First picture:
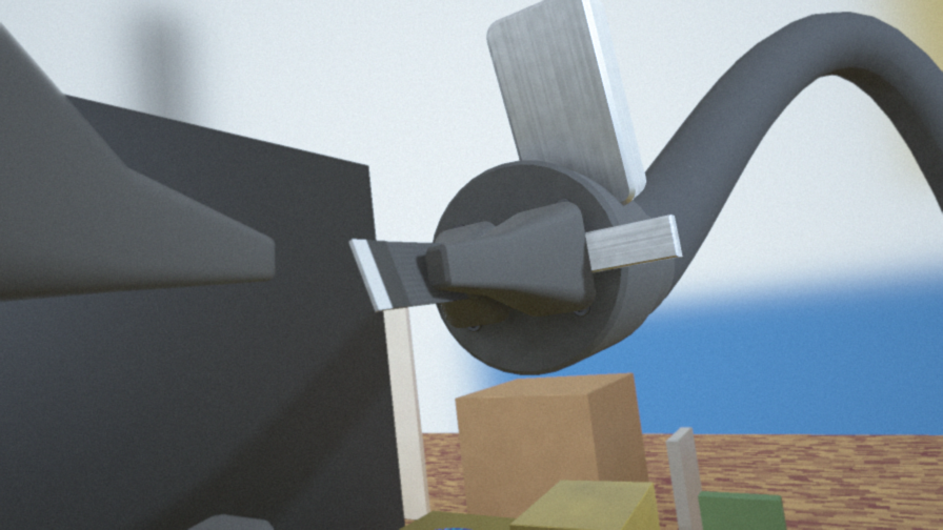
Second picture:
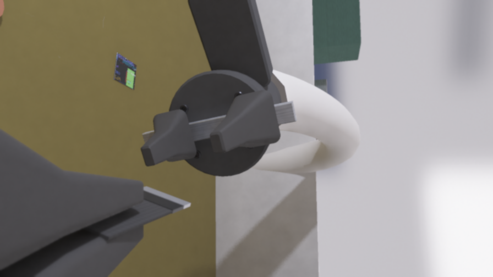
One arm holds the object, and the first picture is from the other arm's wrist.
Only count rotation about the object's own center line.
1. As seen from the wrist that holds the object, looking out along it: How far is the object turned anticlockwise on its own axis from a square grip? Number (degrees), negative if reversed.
-16

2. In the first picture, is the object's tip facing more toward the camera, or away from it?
toward
